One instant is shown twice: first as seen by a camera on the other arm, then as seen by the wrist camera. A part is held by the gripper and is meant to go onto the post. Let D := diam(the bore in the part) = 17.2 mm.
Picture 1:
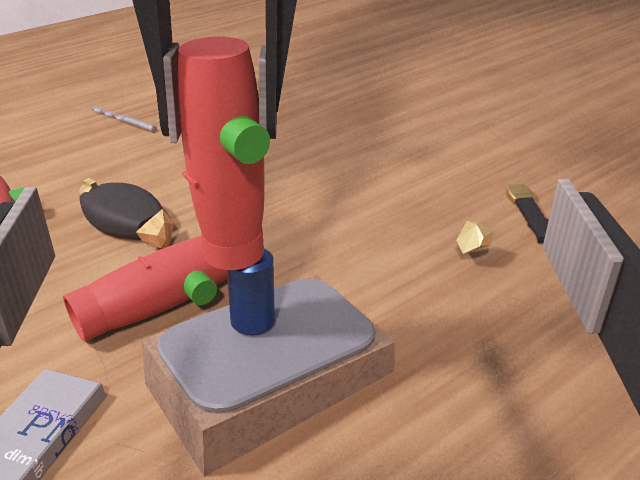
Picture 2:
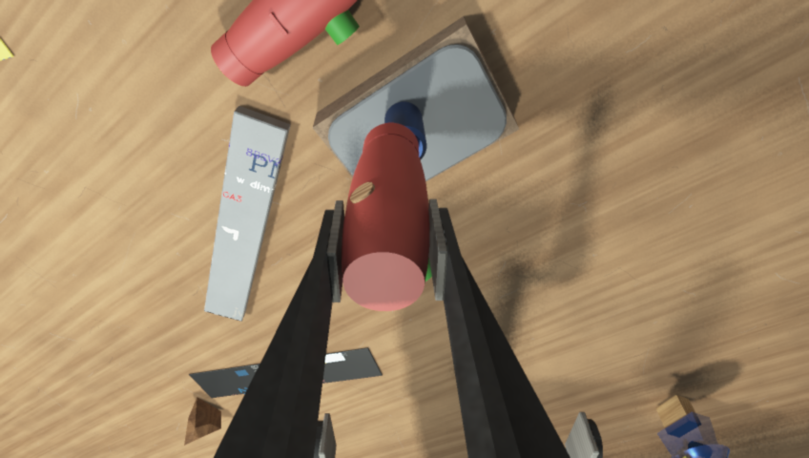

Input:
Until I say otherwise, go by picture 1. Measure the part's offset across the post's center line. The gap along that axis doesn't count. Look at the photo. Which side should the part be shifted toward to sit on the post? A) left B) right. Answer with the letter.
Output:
B

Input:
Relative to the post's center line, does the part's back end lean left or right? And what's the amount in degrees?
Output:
Left, 2°

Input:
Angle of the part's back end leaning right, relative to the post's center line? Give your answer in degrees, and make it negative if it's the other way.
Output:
-2

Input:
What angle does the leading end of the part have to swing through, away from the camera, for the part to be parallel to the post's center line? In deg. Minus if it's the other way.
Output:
-2

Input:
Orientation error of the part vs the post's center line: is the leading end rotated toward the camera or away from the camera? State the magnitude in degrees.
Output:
Away, 2°

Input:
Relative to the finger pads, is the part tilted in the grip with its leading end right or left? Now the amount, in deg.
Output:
Right, 2°

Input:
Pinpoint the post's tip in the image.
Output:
(249, 254)

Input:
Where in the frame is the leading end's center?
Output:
(234, 252)

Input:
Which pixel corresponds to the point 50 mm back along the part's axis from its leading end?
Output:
(220, 114)

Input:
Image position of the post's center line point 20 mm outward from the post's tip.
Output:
(247, 202)

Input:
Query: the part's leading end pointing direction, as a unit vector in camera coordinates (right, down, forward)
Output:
[0.01, 0.83, 0.56]

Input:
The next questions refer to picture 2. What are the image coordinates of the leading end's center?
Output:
(391, 148)

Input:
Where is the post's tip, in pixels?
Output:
(405, 148)

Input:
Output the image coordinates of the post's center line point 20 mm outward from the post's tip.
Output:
(407, 174)

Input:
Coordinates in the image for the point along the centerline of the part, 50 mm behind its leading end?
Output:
(386, 232)

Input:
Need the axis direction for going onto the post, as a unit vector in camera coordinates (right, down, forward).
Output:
[-0.02, -0.58, 0.81]

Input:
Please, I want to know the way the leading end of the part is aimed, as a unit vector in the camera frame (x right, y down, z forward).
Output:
[0.01, -0.62, 0.79]

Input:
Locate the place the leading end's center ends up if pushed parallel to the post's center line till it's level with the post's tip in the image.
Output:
(391, 147)

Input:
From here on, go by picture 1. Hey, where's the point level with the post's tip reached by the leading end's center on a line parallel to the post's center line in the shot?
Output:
(234, 254)

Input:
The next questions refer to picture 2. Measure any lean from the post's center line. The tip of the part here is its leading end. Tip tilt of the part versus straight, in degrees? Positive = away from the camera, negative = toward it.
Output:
-2°

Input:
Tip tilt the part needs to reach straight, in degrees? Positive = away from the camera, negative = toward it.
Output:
+2°
